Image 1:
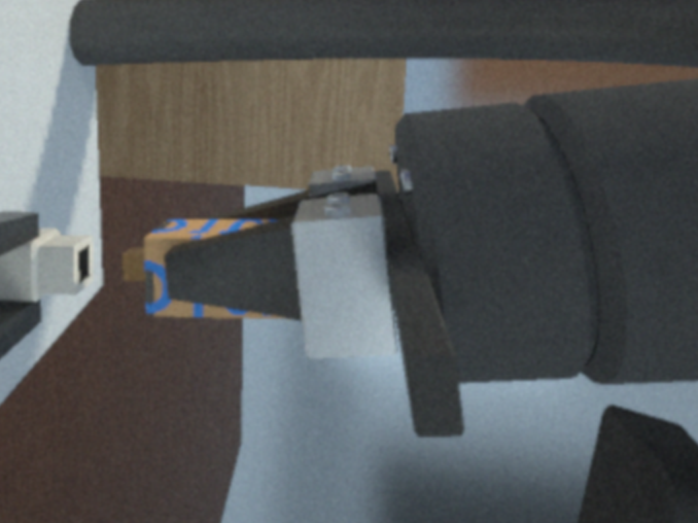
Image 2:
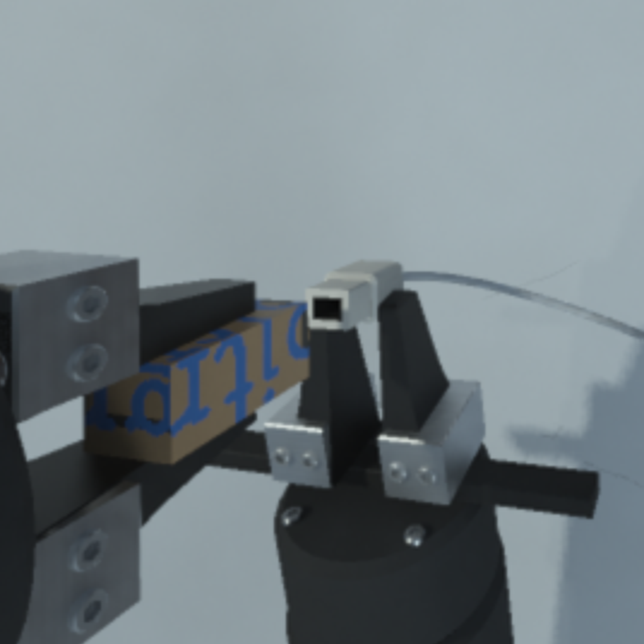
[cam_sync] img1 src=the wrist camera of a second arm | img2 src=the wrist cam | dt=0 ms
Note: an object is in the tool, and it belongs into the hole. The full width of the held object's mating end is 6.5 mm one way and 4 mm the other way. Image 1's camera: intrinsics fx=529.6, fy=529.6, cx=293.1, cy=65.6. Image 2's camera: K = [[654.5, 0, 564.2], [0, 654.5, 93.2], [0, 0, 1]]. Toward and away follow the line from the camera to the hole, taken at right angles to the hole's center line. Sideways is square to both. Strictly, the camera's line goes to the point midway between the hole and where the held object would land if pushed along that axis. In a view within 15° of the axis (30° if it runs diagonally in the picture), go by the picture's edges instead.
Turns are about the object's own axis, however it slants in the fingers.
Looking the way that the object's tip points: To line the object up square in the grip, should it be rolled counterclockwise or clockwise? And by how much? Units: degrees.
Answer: 0 deg

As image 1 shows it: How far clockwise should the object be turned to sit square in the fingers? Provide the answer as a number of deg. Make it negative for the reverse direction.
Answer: 0
